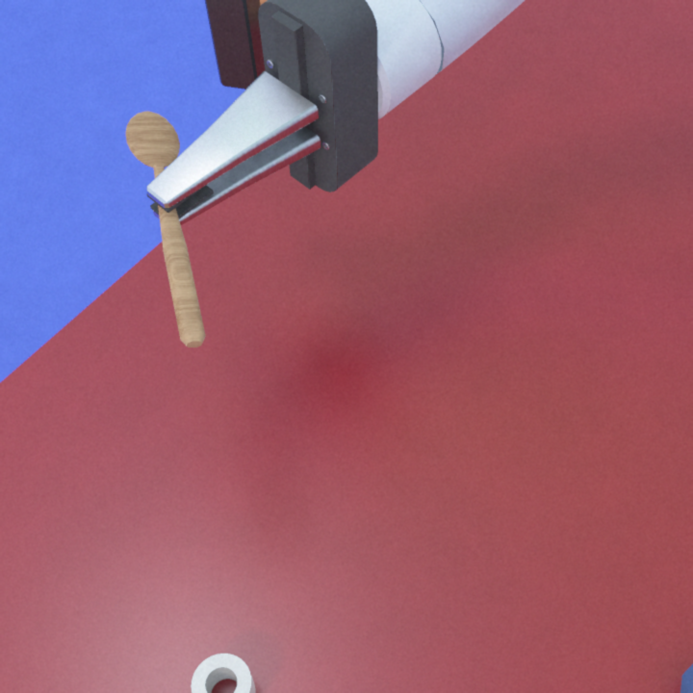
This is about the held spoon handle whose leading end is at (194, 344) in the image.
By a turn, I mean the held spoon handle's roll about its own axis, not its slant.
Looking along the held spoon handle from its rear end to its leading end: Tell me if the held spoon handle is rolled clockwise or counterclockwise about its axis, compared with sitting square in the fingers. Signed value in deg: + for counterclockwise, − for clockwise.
17

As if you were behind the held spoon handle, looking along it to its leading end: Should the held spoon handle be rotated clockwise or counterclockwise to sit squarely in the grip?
clockwise

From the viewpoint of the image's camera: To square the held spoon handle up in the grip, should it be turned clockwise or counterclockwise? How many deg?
counterclockwise, 17°

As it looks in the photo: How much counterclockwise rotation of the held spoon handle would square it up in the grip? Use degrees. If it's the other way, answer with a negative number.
17
